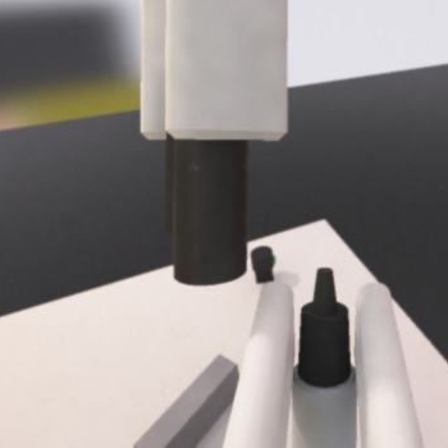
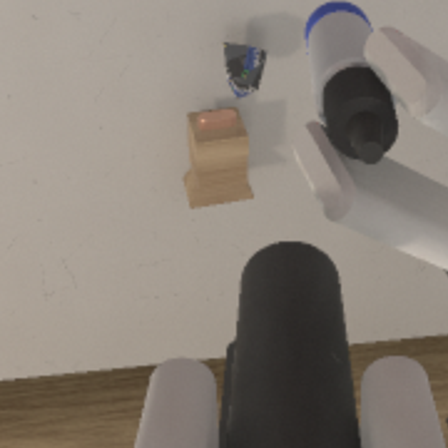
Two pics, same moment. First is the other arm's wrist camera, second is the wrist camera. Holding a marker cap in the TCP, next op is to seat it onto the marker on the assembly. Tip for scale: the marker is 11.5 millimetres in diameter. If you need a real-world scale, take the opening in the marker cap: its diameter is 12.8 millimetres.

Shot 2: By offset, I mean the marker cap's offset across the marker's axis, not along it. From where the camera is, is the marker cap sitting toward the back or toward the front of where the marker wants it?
back
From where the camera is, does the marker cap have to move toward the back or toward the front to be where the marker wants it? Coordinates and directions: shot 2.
front
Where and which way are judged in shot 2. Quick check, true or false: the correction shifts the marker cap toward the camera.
True
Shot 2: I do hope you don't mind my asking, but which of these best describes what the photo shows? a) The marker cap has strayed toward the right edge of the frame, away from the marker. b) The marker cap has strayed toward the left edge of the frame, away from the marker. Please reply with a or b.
b
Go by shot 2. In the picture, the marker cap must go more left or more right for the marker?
More right
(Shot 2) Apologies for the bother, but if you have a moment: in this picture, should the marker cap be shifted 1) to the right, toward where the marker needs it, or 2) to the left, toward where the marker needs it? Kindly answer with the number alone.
1
